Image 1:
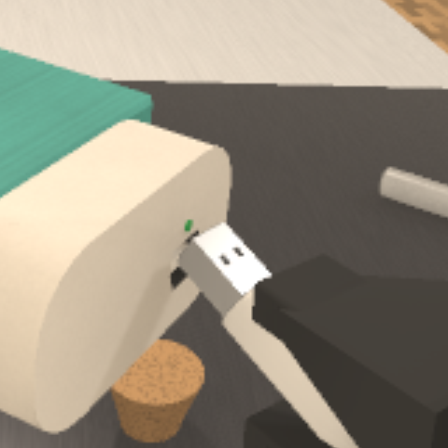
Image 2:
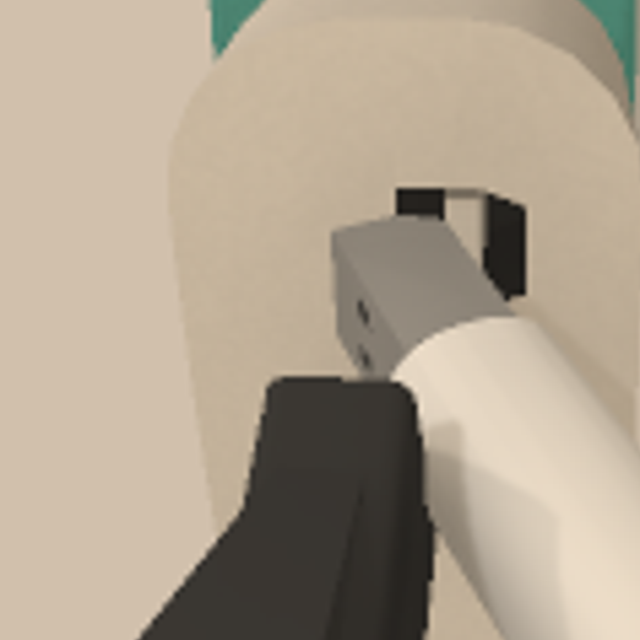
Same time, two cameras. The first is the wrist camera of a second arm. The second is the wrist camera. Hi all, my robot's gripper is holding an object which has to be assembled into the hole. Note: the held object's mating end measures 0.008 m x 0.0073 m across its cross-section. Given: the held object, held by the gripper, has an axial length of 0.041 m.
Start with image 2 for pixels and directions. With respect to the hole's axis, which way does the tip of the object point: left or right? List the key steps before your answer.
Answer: Tip at (388, 267)
30 mm back along its center line: (630, 622)
If it were straight, that would be at (324, 583)
The difference has a component of 317.4 px right
At about 22.65 px/mm, that's 317.4 / 22.65 = 14.0 mm
Its tail end leans asin(14.0 / 30) = 28° that way, so its tip points left
Answer: Left
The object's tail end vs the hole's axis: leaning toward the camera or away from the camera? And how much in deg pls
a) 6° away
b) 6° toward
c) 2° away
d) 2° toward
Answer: a
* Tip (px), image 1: (197, 242)
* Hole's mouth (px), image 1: (183, 261)
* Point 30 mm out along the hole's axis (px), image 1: (357, 327)
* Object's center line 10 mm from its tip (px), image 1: (238, 289)
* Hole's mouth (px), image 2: (462, 250)
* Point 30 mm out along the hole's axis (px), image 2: (432, 551)
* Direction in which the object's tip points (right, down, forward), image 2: [-0.48, -0.53, 0.70]
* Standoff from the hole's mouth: 2.1 mm
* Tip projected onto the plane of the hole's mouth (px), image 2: (391, 252)
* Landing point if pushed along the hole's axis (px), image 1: (185, 238)
